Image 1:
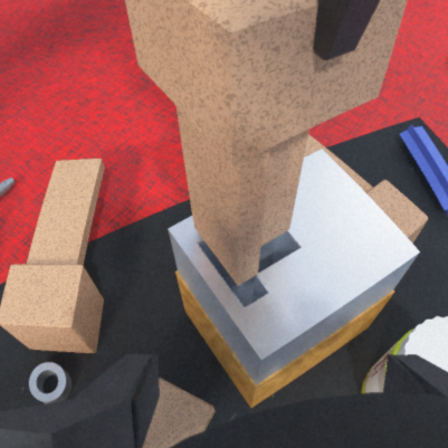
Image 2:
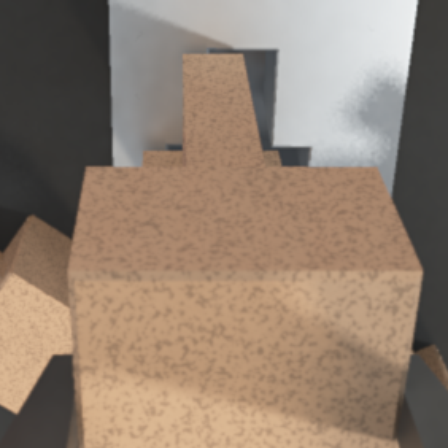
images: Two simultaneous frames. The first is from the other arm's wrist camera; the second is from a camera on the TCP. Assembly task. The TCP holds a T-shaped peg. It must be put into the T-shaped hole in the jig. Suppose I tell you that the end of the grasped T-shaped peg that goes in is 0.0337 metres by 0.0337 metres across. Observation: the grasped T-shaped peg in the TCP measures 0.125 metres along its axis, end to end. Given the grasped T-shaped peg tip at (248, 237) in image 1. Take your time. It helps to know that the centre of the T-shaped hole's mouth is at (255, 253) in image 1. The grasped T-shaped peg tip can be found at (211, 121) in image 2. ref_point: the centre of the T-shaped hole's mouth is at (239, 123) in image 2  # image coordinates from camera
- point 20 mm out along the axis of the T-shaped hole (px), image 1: (257, 227)
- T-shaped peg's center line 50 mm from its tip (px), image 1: (252, 162)
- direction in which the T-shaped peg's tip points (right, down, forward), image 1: [0.02, 0.38, 0.92]
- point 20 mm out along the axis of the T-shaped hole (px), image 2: (242, 152)
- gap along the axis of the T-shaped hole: 2.0 mm
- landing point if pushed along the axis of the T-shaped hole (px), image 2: (211, 118)
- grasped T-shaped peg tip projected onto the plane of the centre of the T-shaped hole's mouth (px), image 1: (248, 239)

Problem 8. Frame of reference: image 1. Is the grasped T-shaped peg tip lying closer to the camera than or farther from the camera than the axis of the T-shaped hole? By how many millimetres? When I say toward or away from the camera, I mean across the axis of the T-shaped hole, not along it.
farther, 6.3 mm

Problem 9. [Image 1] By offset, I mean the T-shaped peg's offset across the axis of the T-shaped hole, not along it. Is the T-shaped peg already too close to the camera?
No

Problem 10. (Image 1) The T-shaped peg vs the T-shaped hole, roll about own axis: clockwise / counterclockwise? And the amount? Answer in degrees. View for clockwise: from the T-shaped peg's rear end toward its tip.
counterclockwise, 0.3 degrees

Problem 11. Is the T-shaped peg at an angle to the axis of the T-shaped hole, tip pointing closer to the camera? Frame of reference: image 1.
no

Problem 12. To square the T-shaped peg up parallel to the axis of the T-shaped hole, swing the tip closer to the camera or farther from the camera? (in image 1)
closer

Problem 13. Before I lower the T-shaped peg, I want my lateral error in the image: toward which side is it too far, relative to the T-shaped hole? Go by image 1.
The left.

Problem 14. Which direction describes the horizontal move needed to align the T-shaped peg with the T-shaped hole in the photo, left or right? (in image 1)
Right

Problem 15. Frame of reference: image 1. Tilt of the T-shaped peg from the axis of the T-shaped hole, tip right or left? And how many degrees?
0.0 degrees
